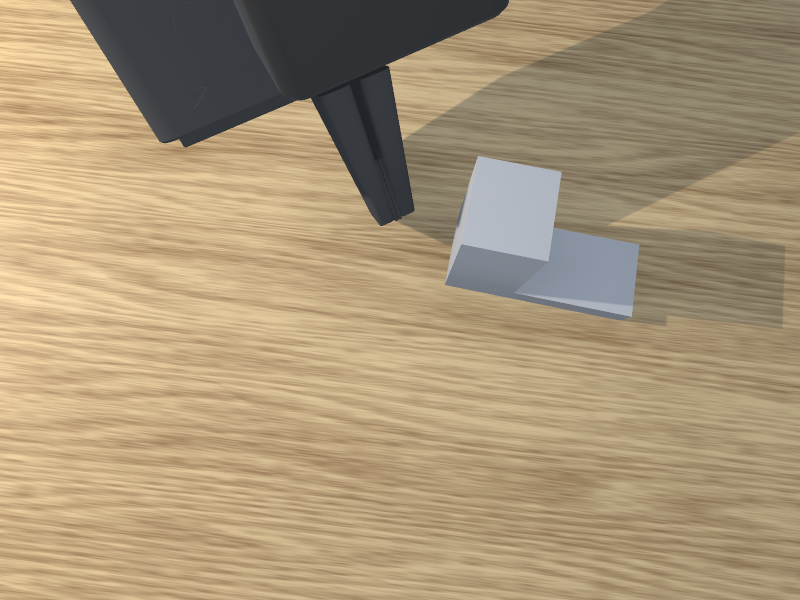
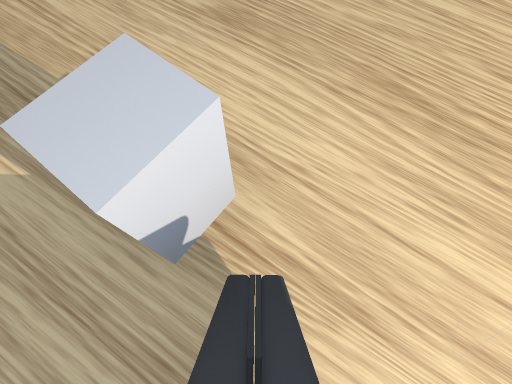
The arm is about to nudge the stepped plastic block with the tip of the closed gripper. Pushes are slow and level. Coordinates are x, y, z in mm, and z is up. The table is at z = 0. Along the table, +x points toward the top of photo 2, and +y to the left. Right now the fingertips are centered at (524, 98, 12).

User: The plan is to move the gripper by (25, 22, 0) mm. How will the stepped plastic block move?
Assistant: It slides along with almost no turn.
